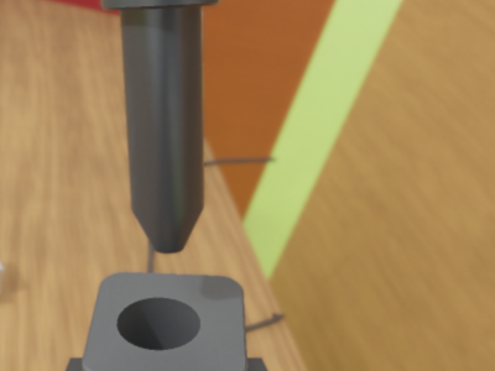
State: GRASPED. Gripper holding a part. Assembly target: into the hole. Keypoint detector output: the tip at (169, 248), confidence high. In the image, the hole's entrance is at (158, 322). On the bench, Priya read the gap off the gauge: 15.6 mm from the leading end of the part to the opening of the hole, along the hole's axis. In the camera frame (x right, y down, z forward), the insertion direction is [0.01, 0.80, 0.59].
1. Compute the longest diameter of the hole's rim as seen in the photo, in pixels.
84 px

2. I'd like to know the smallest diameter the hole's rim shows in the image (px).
53 px

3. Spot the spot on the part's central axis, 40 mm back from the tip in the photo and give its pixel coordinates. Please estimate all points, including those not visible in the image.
(161, 39)

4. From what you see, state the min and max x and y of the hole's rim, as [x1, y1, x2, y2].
[116, 297, 200, 350]

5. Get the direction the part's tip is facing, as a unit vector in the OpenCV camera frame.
[0.04, 0.92, 0.39]

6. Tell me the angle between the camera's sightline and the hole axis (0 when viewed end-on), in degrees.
51 degrees

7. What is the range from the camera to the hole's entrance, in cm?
14.6 cm

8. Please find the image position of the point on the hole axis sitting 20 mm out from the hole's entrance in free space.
(158, 242)

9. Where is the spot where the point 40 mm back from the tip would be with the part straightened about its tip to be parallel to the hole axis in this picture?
(171, 48)

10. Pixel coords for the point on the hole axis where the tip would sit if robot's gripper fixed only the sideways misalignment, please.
(158, 261)

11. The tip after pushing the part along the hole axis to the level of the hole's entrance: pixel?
(168, 309)

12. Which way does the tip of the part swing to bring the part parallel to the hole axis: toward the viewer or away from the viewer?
Away

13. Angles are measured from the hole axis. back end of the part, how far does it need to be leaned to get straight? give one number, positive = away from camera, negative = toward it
-13°

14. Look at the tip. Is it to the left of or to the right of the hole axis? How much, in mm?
Right, 2.0 mm

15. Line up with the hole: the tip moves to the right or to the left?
Left

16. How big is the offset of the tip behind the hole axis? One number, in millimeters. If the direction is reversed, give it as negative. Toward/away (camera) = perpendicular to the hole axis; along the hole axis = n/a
4.5

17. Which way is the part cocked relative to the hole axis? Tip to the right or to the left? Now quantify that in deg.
Right, 2 degrees

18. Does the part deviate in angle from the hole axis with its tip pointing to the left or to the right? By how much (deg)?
Right, 2 degrees
